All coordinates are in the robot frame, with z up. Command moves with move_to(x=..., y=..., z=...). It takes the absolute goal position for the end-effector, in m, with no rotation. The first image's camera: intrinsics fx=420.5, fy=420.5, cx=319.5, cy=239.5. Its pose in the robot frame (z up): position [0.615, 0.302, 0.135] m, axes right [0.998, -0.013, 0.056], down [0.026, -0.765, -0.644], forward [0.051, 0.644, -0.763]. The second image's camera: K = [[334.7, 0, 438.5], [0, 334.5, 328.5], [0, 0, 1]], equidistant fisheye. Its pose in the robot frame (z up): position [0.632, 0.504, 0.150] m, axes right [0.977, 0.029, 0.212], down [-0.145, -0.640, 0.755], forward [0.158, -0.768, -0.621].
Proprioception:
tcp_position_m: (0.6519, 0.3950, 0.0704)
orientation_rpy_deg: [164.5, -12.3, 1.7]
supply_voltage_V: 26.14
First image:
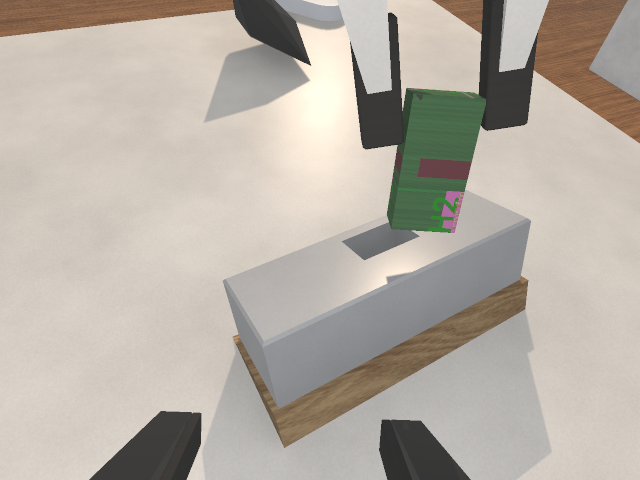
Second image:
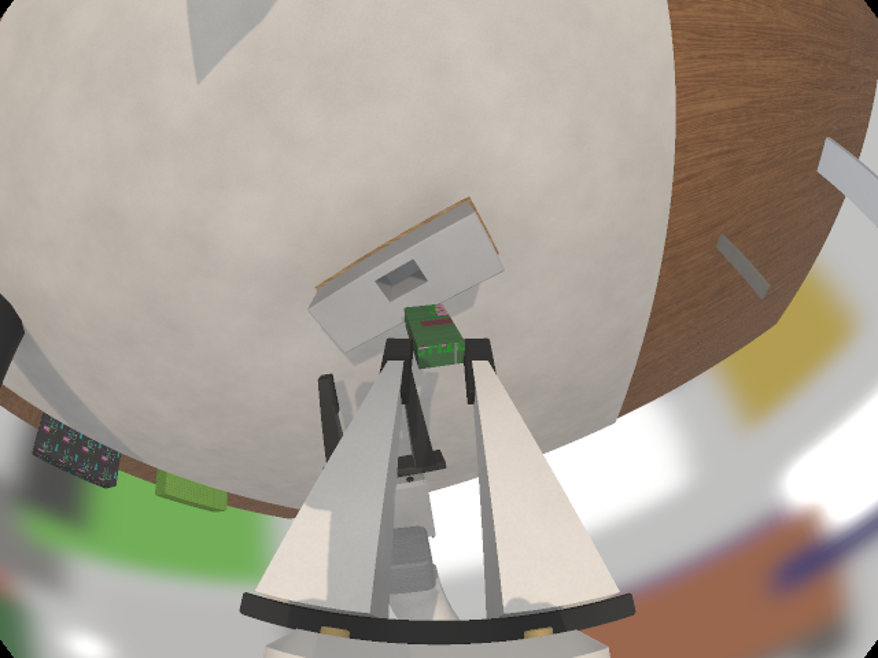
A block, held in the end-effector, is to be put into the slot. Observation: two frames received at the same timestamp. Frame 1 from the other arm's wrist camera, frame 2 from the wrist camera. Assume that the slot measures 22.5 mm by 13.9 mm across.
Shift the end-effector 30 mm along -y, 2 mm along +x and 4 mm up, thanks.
move_to(x=0.6539, y=0.3650, z=0.0744)
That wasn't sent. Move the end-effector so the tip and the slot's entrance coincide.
move_to(x=0.6438, y=0.4031, z=0.0536)
